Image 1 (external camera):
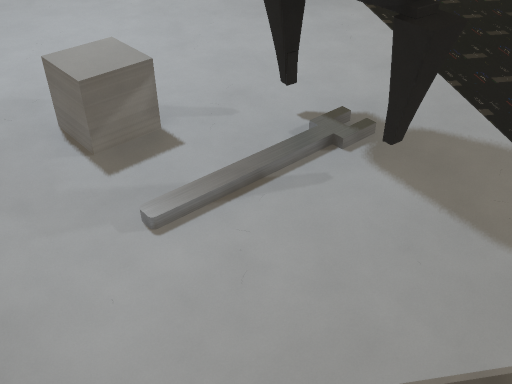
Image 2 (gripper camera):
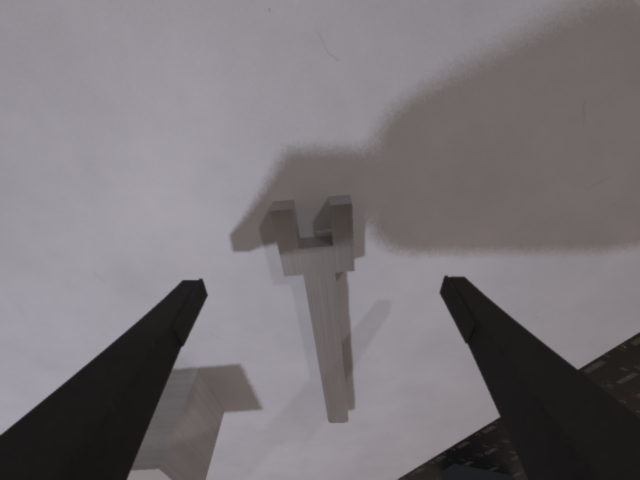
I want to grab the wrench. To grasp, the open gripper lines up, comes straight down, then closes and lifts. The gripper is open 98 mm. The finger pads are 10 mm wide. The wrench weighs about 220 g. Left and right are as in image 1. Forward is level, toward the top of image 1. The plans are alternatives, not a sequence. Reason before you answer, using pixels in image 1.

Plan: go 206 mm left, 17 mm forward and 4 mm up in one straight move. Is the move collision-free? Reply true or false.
Path of the gripper's tip: (335, 109) to (46, 93)
Height above the table: 23 mm to 28 mm
After 121 mm, a finger hits the cube at (118, 40).
Answer: false

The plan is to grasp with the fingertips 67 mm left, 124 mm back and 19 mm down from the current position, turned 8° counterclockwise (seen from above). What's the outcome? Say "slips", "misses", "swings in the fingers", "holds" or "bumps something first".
Open fingertips: (179, 210) and (302, 303)
Their height above the table: 4 mm
Way in: a finger hits the wrench at (183, 200).
Answer: bumps something first

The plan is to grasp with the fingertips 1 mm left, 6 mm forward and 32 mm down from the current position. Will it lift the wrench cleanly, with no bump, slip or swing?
Open fingertips: (288, 117) and (377, 174)
Their height above the table: -8 mm
Way in: a finger hits the table at (383, 163).
Answer: No

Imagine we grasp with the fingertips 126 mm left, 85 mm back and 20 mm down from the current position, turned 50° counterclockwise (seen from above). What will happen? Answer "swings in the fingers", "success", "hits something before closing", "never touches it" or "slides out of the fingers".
Open fingertips: (55, 203) and (218, 211)
Their height above the table: 4 mm
Way in: clear.
The fingers overlap it by 5 mm from their tips.
They meet a corner or a slope.
That's too steep for friction to hold.
Answer: slides out of the fingers

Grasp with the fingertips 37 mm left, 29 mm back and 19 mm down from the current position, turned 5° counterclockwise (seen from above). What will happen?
Open fingertips: (238, 128) and (337, 188)
Their height above the table: 4 mm
Way in: clear.
The fingers overlap it by 5 mm from their tips.
Width at the pads: 14 mm
Once gripped, the pads press on it head-on.
Weight: about 220 g
Center of mass: (275, 157), 6 mm horizontally from the middle of where it's gripped
The pads can hold that.
Answer: It's held firmly, and lifts cleanly.

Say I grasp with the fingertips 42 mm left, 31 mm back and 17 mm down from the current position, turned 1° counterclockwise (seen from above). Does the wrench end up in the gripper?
Open fingertips: (234, 125) and (324, 190)
Their height above the table: 6 mm
Way in: clear.
The fingers overlap it by 3 mm from their tips.
Width at the pads: 15 mm
Once gripped, the pads press on it head-on.
Weight: about 220 g
Center of mass: (275, 157), 1 mm horizontally from the middle of where it's gripped
The pads can hold that.
Answer: Yes.
